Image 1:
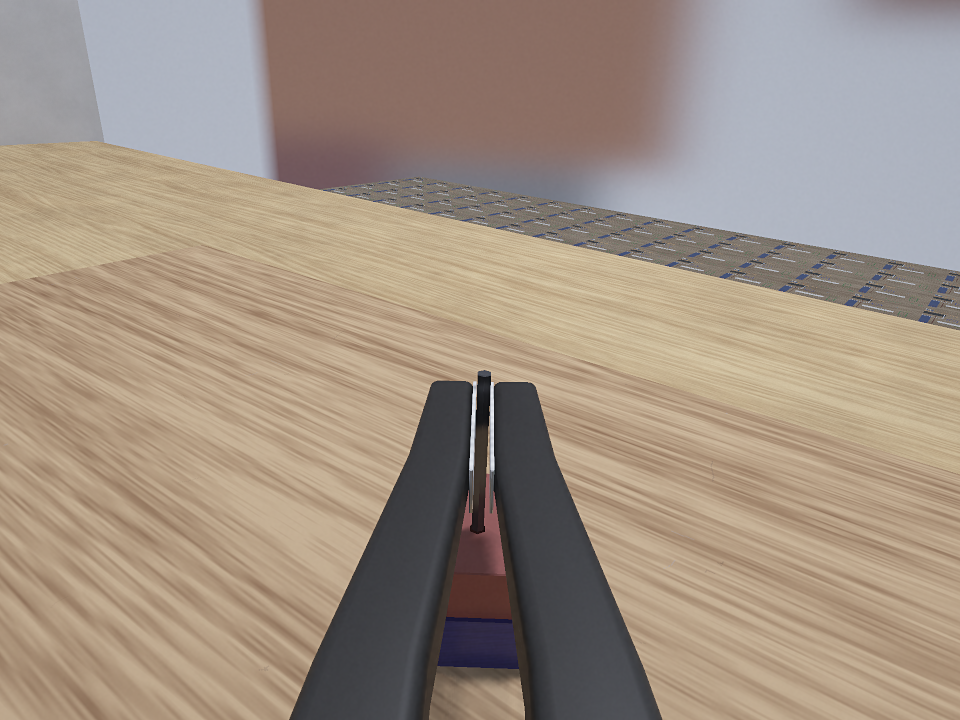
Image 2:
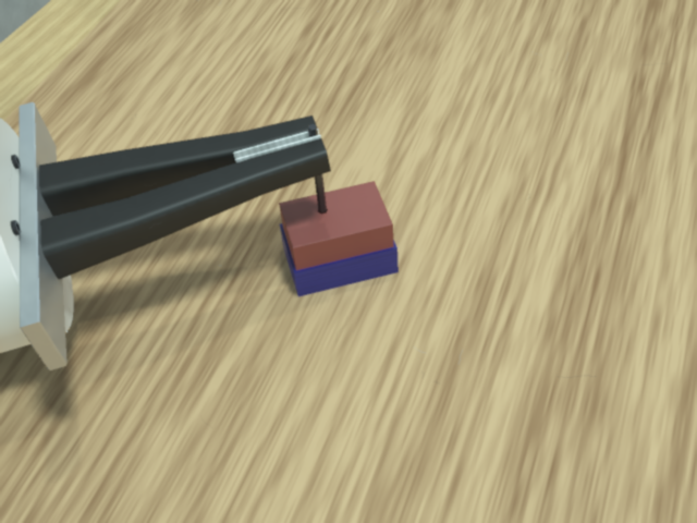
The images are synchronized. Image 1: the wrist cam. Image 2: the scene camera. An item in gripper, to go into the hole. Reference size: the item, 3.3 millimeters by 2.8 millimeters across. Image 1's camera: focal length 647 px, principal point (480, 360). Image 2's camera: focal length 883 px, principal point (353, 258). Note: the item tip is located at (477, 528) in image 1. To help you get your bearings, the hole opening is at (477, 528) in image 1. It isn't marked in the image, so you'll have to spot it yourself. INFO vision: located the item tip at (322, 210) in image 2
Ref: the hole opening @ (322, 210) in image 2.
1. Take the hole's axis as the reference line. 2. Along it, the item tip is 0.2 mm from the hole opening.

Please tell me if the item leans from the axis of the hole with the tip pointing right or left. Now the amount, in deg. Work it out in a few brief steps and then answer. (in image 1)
Tip at (477, 528)
30 mm back along its center line: (482, 415)
If it were straight, that would be at (482, 415)
The difference has a component of 0.0 px right
At about 4.65 px/mm, that's 0.0 / 4.65 = 0.0 mm
Its back end leans asin(0.0 / 30) = 0° that way
Answer: 0 deg
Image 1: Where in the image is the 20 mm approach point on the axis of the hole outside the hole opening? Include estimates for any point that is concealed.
(480, 455)
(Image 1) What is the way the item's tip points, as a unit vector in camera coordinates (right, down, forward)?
[-0.04, 0.91, 0.41]
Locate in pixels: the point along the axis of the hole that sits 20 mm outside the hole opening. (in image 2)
(317, 170)
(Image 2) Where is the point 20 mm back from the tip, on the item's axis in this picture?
(317, 170)
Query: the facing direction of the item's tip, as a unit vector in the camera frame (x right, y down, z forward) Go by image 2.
[0.06, 0.67, 0.74]
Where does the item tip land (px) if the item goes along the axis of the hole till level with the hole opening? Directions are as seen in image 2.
(322, 210)
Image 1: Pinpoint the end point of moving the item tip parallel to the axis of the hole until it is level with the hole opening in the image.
(477, 528)
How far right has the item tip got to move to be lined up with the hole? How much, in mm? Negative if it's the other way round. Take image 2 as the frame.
0.0
